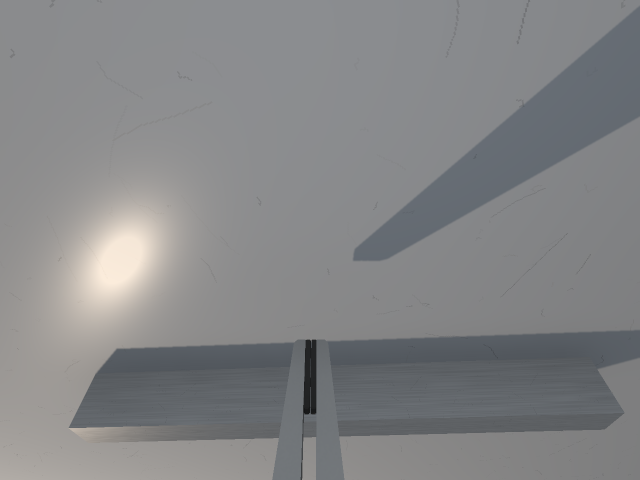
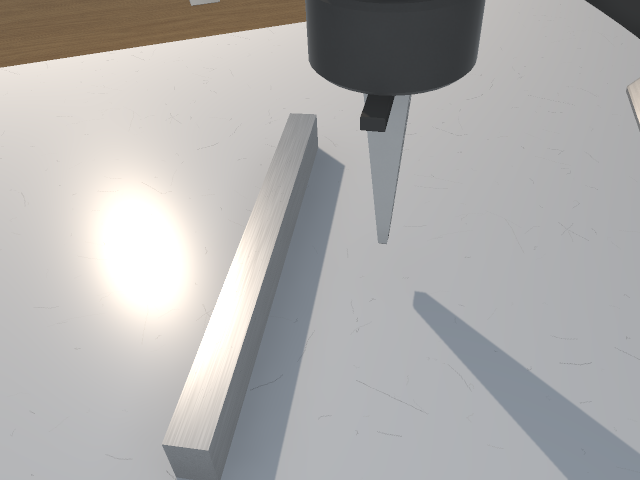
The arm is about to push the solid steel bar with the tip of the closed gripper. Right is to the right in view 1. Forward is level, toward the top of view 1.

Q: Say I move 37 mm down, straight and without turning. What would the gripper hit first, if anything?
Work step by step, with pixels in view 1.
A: Path of the gripper's tip: (311, 342) to (312, 271)
Height above the table: 23 mm to -14 mm
After 23 mm, a finger hits the table at (313, 291).
Answer: The table

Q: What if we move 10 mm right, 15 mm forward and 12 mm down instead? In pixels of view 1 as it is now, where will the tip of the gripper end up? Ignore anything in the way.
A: (339, 290)

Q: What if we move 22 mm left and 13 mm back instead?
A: (255, 361)

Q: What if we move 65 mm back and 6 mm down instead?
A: (313, 403)

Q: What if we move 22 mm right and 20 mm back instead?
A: (366, 370)
